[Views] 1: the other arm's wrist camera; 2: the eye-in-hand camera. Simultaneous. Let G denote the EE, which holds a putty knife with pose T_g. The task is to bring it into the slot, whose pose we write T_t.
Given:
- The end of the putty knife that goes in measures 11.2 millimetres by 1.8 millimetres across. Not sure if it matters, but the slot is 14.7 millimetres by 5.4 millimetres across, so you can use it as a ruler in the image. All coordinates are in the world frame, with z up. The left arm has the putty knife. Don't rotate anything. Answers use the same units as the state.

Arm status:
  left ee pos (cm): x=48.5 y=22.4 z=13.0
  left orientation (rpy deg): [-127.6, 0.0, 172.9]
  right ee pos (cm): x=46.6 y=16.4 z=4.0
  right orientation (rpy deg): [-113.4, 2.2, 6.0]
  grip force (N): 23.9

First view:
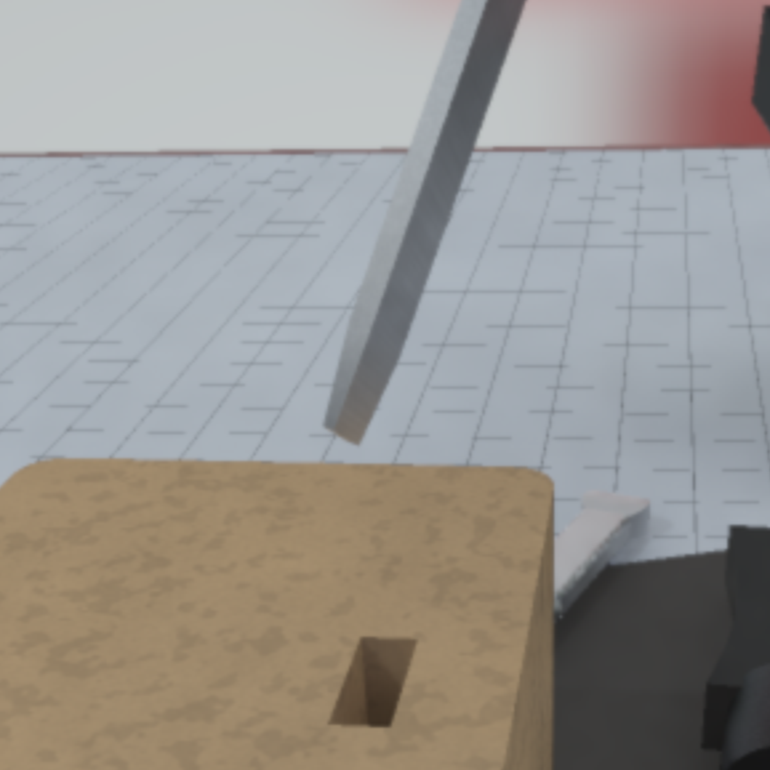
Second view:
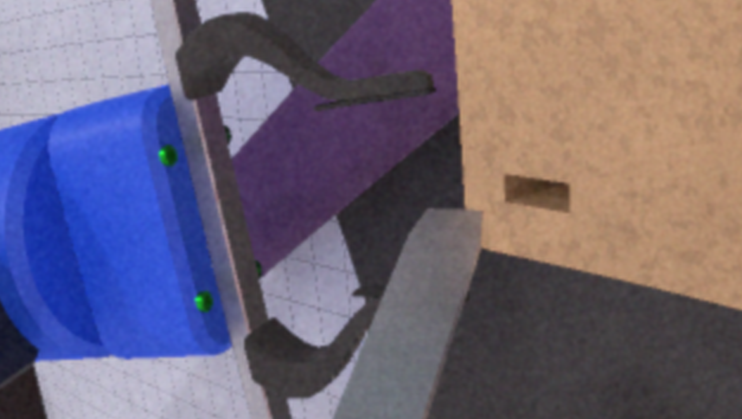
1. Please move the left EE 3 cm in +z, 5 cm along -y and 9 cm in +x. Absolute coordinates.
x=57.5 y=17.4 z=16.0
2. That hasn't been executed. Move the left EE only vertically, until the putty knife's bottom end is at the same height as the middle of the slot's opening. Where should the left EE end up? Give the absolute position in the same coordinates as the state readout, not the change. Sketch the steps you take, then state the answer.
Now at x=48.5 y=22.4 z=13.0
Move by x=0.0 y=0.0 z=-2.2
x: 48.5 + 0.0 = 48.5
y: 22.4 + 0.0 = 22.4
z: 13.0 - 2.2 = 10.8
Final answer: x=48.5 y=22.4 z=10.8
